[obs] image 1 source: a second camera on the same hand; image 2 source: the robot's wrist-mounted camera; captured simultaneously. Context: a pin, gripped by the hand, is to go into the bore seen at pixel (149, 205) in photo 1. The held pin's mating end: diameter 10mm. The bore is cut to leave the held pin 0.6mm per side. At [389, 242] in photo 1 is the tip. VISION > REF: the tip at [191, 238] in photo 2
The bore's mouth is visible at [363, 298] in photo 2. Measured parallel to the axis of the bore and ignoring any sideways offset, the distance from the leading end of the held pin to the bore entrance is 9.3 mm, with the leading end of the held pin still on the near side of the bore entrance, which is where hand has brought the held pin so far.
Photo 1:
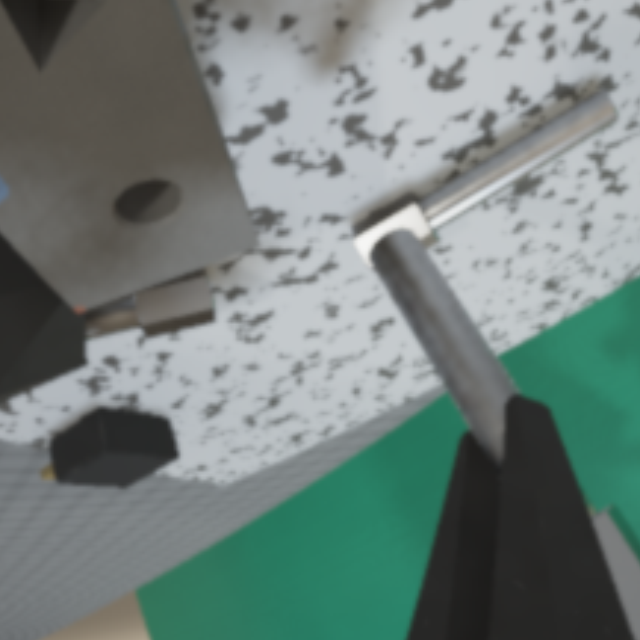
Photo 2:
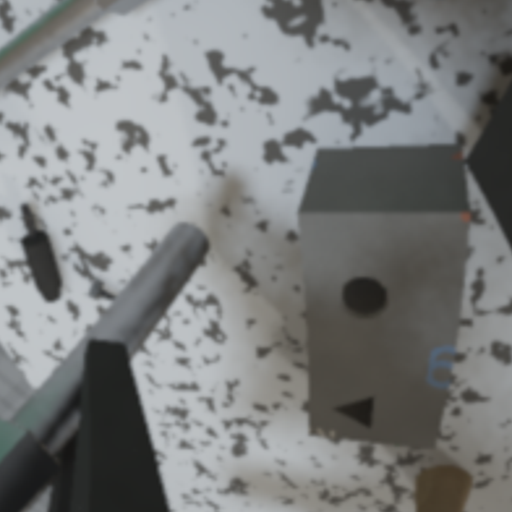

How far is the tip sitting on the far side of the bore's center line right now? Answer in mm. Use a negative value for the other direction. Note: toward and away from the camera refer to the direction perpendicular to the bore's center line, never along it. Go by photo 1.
22.2
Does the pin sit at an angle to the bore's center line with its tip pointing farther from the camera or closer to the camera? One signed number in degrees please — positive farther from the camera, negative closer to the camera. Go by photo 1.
1
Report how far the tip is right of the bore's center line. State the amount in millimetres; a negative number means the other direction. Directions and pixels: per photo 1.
36.7
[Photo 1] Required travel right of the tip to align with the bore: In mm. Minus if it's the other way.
-36.7
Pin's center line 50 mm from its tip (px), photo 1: [538, 478]
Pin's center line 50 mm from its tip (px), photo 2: [60, 406]
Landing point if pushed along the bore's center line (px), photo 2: [204, 215]
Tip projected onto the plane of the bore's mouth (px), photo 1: [370, 203]
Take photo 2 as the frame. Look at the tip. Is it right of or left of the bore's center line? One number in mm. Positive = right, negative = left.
-42.3
